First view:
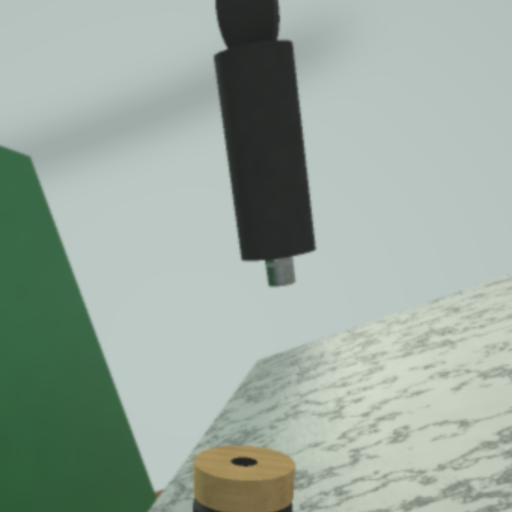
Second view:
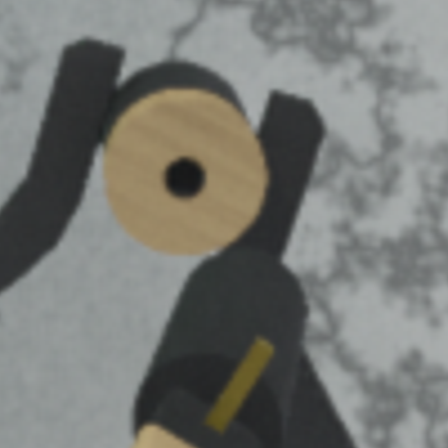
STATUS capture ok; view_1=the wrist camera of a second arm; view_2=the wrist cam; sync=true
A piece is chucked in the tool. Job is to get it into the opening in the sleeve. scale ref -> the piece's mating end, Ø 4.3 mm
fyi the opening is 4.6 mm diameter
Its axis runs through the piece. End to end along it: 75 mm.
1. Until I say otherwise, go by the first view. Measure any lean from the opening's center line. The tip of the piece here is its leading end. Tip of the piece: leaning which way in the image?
Right
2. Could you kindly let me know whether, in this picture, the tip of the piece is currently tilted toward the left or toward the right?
The tip is tilted toward the right.
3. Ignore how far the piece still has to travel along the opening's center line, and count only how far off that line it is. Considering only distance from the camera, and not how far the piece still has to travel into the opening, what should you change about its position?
Move it farther from the camera
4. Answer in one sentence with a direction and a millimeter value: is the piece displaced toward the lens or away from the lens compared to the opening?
It is displaced 2.1 mm toward the lens.
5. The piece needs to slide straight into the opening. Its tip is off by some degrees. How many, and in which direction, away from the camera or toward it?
3 degrees, away from the camera.
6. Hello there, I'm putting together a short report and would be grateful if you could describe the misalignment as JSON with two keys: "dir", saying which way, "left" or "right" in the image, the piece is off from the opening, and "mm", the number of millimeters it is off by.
{"dir": "right", "mm": 5.0}
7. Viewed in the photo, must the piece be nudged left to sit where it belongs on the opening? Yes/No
Yes
